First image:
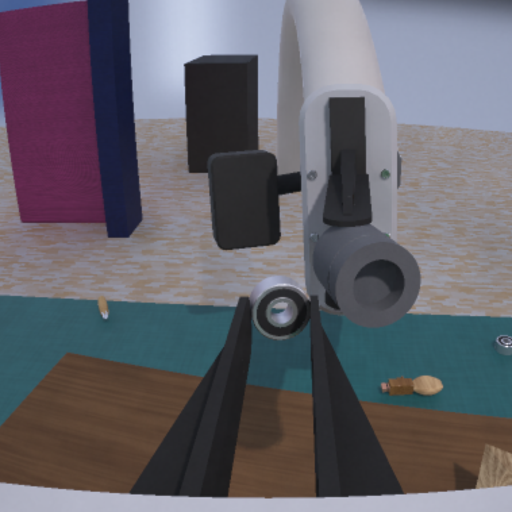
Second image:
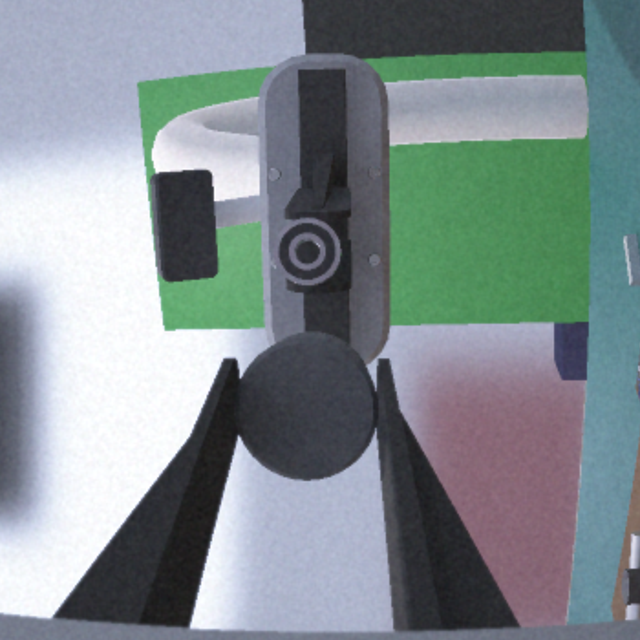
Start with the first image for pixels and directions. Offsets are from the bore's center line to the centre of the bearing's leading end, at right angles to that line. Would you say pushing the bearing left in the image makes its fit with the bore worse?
Yes
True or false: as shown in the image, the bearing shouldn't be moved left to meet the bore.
True
